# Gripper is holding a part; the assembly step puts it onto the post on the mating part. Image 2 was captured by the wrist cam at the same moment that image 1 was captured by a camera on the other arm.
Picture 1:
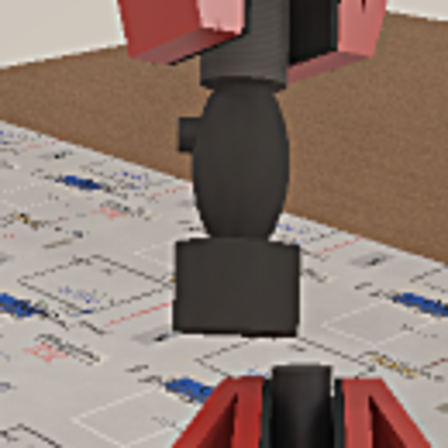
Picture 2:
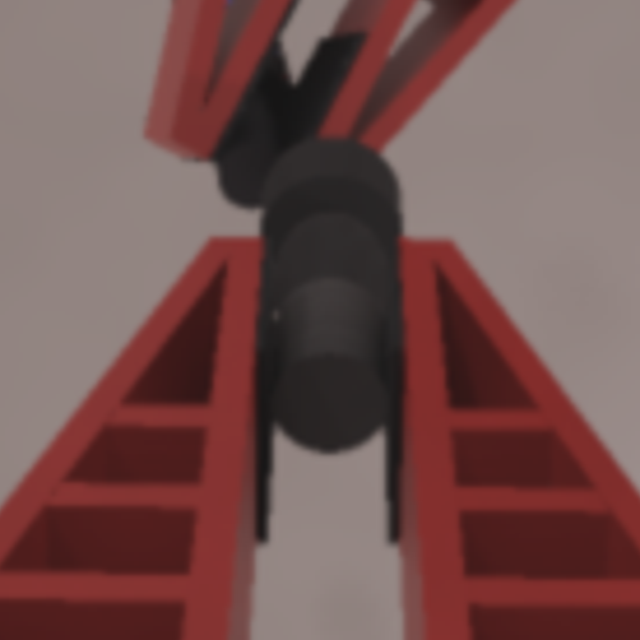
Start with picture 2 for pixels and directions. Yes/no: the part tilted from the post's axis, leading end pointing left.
no
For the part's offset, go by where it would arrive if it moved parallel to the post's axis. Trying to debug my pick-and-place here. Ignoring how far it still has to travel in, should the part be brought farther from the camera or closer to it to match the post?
Closer
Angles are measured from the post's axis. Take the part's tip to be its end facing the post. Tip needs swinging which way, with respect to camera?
Away from the camera.
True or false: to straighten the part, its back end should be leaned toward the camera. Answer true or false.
true
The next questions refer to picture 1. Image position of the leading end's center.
(235, 334)
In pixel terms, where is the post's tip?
(301, 367)
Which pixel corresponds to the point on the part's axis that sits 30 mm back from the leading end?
(244, 53)
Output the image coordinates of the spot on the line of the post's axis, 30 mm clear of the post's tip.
(300, 88)
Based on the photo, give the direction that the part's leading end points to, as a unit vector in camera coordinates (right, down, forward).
[-0.03, 1.00, 0.04]
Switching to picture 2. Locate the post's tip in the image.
(252, 177)
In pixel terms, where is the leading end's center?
(331, 199)
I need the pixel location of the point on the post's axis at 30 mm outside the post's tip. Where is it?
(272, 289)
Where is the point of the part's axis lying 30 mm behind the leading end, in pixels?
(330, 346)
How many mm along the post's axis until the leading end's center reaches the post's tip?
3.9 mm
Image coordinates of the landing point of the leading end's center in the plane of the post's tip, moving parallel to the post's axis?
(328, 186)
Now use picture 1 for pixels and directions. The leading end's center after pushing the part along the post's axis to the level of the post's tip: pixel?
(236, 370)
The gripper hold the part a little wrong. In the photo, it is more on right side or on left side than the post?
Left side
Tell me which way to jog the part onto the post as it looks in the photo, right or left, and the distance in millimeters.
Right, 7.2 millimeters
